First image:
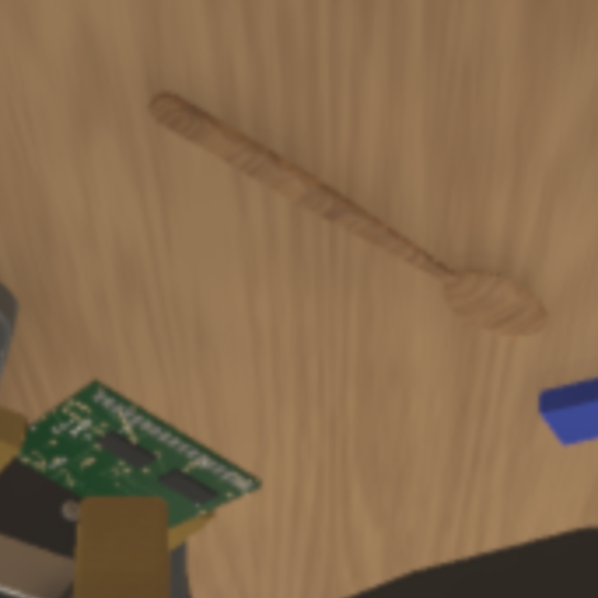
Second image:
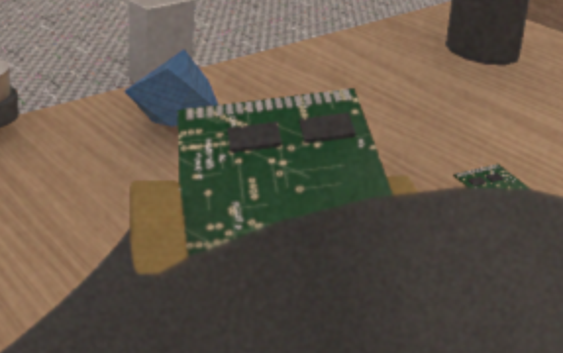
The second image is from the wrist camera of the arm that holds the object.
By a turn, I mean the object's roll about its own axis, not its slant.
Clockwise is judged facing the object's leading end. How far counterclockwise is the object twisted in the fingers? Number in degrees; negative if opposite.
-10
